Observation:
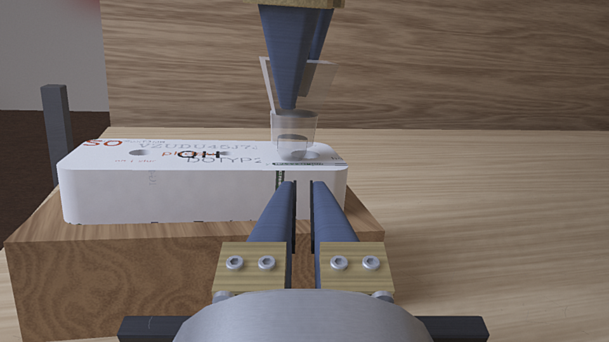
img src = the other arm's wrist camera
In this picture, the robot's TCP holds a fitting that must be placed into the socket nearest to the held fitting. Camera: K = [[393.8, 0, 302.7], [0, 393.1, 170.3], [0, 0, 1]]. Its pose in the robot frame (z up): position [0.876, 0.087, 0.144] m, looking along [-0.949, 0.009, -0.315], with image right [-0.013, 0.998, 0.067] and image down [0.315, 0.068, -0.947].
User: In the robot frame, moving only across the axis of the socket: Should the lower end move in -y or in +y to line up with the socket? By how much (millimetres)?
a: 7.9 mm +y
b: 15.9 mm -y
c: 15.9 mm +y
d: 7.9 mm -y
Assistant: a

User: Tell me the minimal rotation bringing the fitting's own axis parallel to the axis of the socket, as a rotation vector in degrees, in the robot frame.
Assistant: [1, -1, 0]

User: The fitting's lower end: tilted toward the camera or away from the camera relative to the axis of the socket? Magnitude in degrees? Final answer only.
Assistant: away, 1°

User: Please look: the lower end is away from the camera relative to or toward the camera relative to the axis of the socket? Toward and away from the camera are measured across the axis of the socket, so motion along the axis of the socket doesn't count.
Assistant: toward

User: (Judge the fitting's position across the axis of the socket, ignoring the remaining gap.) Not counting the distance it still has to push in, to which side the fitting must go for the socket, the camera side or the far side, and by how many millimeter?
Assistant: To the far side, 11.8 mm.

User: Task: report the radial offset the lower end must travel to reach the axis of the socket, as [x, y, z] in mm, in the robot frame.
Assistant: [-11.8, 7.9, 0.0]

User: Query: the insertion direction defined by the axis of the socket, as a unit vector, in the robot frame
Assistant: [0.00, 0.00, -1.00]
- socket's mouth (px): [305, 154]
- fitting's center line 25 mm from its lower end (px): [294, 113]
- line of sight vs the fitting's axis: 73°
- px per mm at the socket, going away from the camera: 0.5
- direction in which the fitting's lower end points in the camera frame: [-0.08, 0.94, 0.32]

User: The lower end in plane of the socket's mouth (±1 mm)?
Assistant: yes
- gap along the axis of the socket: 0.4 mm
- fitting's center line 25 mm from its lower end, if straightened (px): [293, 113]
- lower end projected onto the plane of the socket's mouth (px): [291, 159]
